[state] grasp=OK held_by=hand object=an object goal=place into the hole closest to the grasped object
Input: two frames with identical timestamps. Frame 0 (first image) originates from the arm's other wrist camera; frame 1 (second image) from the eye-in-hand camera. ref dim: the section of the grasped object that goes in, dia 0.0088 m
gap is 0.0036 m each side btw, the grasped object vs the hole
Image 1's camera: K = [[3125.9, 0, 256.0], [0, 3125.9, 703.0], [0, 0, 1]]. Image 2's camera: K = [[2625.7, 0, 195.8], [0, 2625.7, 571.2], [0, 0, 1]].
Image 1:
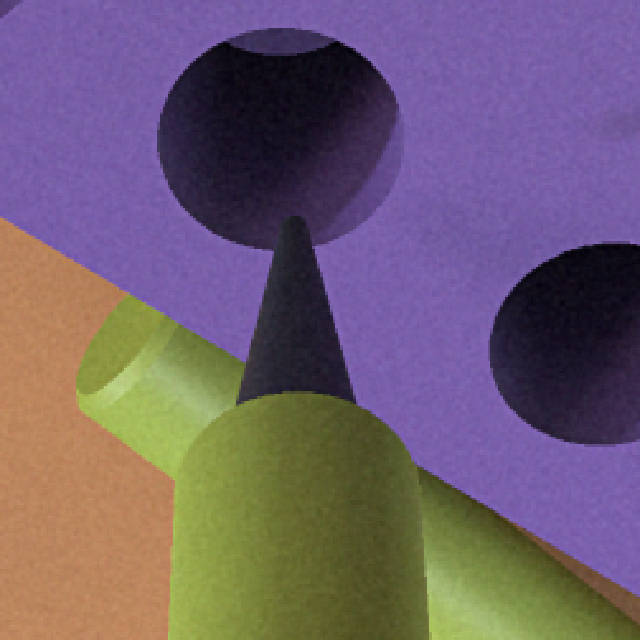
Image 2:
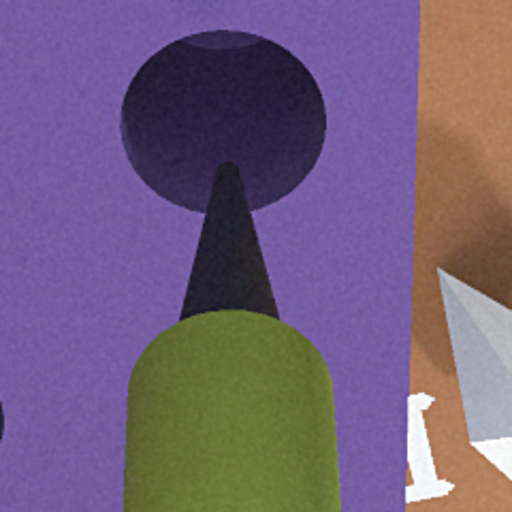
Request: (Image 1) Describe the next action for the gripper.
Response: It's lined up and straight, so push it straight in.
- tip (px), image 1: (294, 228)
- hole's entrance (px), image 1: (281, 142)
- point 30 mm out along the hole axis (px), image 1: (282, 388)
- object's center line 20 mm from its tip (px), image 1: (296, 399)
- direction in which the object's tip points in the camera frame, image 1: [0.00, -0.61, 0.79]
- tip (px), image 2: (227, 172)
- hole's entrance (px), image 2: (223, 124)
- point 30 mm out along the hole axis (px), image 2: (225, 333)
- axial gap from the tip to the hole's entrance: 9.6 mm
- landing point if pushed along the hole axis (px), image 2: (227, 111)
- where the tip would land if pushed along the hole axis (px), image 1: (293, 155)
